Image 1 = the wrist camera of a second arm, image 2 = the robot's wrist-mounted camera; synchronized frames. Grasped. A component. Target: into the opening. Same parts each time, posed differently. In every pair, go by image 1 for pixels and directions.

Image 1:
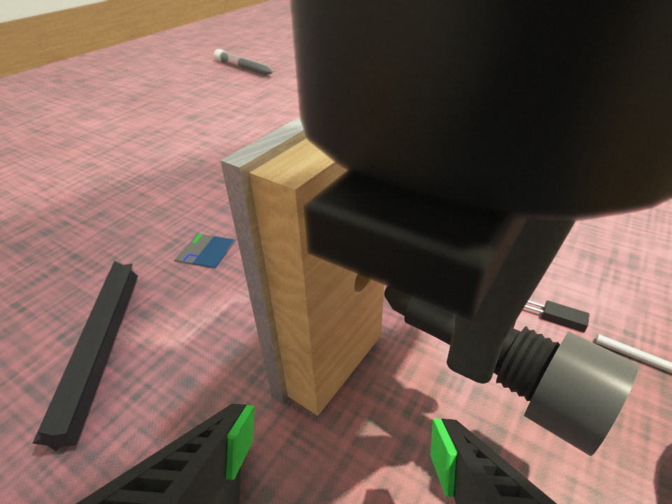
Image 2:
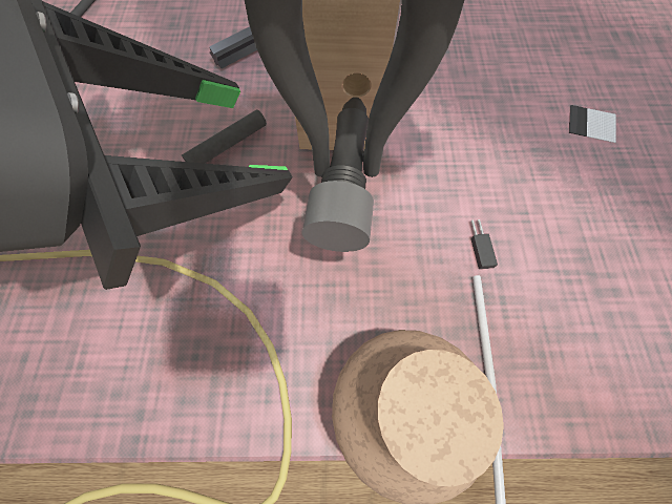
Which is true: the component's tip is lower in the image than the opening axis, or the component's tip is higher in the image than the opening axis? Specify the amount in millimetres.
lower, 1 mm
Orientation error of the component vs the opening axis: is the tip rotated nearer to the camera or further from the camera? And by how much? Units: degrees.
further, 3.6 degrees
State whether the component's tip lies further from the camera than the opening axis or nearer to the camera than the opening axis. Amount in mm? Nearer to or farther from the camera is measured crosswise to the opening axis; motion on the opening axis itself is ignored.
0 mm

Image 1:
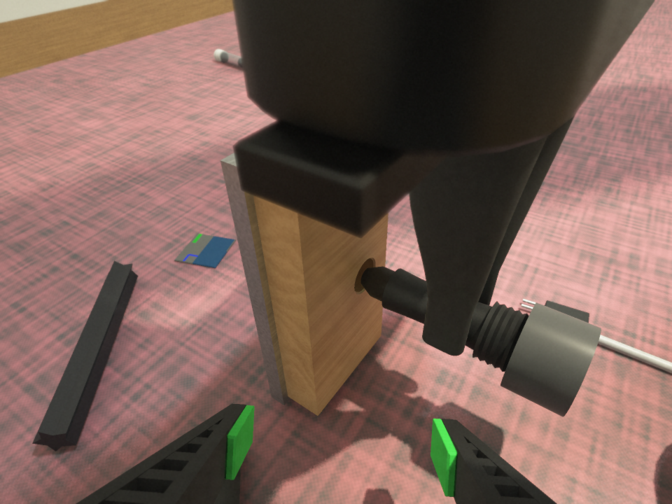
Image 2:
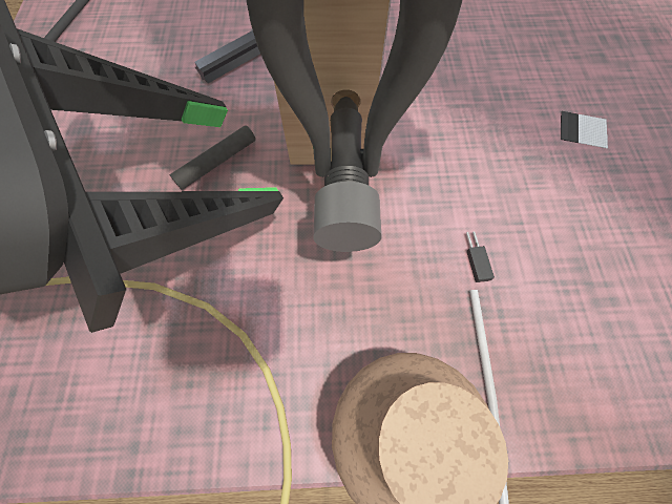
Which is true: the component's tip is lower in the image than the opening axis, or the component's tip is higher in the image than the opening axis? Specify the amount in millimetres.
0 mm
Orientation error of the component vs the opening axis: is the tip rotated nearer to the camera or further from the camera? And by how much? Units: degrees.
0.0 degrees
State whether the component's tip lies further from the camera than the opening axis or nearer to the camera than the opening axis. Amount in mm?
0 mm
